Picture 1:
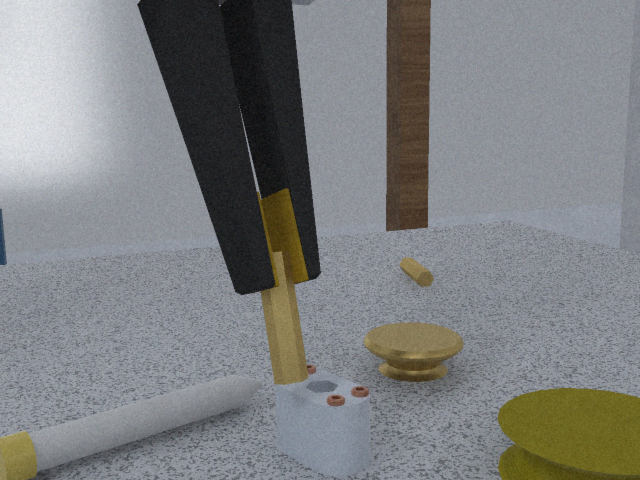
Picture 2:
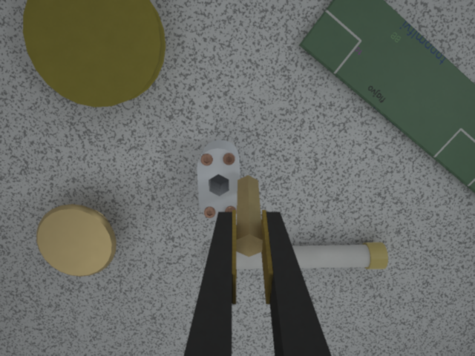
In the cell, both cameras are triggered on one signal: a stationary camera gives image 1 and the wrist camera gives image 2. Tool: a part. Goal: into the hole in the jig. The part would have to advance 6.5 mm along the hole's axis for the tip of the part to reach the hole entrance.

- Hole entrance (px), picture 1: (322, 386)
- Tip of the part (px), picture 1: (291, 381)
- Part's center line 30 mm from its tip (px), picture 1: (278, 295)
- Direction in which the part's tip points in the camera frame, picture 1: [0.15, 0.99, -0.03]
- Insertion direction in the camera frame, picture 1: [0.01, 0.98, 0.19]
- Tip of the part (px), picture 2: (247, 185)
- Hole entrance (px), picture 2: (218, 185)
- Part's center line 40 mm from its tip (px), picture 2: (249, 237)
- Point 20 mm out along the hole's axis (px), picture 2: (217, 198)
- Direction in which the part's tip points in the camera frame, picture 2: [0.02, -0.52, 0.85]
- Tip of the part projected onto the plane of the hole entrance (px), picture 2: (247, 181)
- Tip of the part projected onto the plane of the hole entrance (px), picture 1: (292, 398)

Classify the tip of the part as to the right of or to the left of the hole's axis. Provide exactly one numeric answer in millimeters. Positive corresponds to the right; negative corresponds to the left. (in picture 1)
-10.7

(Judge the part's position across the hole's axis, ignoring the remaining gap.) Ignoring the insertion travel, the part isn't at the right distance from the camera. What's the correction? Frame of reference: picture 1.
Move it farther from the camera.

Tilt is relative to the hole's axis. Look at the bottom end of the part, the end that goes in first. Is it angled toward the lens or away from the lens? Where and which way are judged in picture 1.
toward

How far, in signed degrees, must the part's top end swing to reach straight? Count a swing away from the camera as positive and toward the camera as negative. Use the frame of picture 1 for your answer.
-13°

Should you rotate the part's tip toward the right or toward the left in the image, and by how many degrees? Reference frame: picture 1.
Toward the left, 8°

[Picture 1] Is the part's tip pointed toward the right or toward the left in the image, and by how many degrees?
Toward the right, 8°

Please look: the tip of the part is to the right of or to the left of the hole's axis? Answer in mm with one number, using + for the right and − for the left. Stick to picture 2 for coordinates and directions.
15.0

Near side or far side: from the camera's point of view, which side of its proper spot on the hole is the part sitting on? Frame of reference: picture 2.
Near side
